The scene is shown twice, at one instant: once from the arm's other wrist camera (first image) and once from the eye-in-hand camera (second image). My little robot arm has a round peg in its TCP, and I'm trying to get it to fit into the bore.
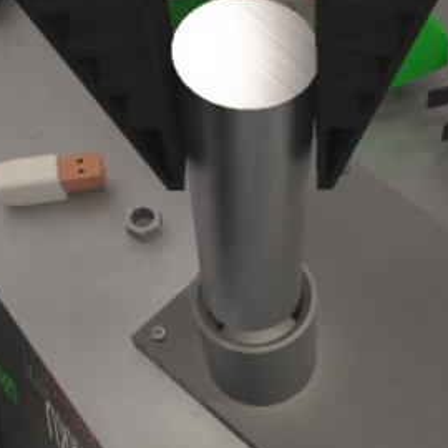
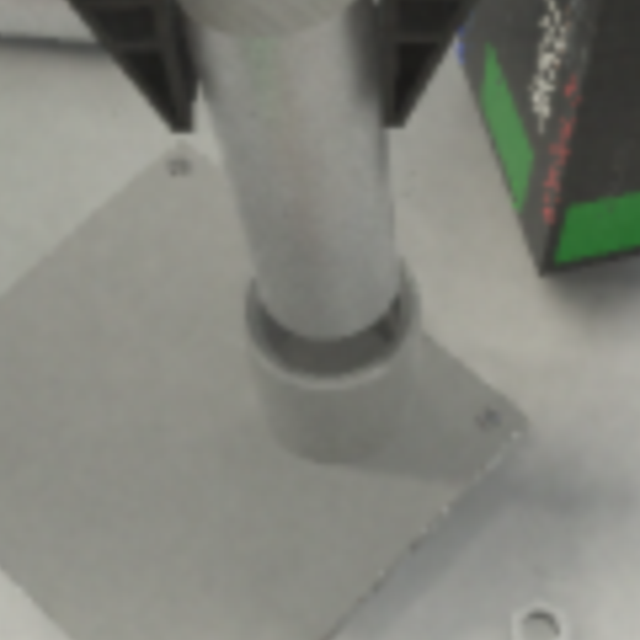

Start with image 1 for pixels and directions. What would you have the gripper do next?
Tilt the round peg's tail end 3 deg left, pivoting on its bottom. Shift the round peg 1.7 mm to the far side. Then push it straight in.

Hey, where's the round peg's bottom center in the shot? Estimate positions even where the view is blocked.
[251, 288]

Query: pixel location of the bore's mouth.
[254, 296]

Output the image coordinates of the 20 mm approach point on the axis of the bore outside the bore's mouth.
[248, 249]

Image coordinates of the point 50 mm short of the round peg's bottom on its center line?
[248, 141]

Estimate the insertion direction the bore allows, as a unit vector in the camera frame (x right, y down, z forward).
[-0.04, 0.38, 0.92]

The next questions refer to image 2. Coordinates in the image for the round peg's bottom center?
[328, 275]

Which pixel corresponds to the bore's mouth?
[328, 305]

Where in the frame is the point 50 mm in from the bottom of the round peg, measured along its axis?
[291, 76]

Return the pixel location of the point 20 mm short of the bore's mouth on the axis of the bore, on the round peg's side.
[324, 240]

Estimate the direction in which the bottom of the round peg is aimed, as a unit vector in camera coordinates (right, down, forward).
[0.02, 0.38, 0.93]

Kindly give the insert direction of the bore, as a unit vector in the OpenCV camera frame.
[-0.04, 0.38, 0.92]

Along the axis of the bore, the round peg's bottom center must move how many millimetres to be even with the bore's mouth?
6.7 mm

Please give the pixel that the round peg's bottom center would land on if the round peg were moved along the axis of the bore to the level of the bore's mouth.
[329, 296]

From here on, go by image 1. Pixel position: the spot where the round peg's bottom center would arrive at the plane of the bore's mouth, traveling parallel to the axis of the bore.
[253, 302]
